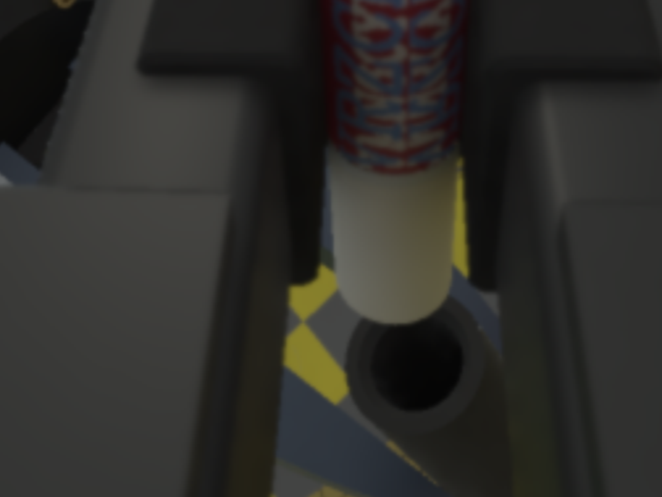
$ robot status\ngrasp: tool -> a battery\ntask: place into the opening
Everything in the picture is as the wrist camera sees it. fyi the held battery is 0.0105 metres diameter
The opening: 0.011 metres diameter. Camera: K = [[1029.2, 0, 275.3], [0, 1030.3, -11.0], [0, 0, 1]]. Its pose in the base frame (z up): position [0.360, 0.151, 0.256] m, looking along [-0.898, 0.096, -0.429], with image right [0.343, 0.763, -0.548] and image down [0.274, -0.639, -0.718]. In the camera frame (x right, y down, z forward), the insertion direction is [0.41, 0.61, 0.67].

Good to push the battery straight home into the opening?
Not yet. Swing the battery's back end 20° left and 7° toward the bottom of the picture, pivoting on its tip. Shift the battery 7 mm left and 3 mm toward the top of the picture. Then slide it straight in.

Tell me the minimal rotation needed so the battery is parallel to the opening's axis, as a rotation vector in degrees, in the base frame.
[20, -5, -6]

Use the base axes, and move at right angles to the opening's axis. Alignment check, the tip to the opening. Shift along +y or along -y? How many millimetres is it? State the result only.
-y, 4 mm

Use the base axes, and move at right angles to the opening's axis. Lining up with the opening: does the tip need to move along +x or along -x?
-x

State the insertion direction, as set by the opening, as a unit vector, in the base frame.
[-0.29, -0.01, -0.96]
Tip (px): [392, 274]
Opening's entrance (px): [412, 358]
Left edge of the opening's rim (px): [367, 366]
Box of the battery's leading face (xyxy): [337, 229, 448, 324]
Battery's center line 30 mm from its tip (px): [393, 35]
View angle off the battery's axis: 34°
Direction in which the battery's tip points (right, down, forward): [0.07, 0.76, 0.65]
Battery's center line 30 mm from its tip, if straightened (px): [251, 95]
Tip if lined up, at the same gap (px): [323, 256]
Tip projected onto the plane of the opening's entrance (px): [474, 378]
